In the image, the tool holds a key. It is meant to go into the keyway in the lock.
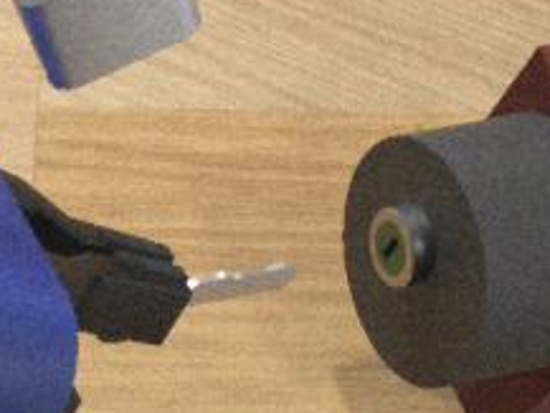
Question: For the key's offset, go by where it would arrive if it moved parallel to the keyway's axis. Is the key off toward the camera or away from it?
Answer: away

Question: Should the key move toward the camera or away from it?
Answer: toward
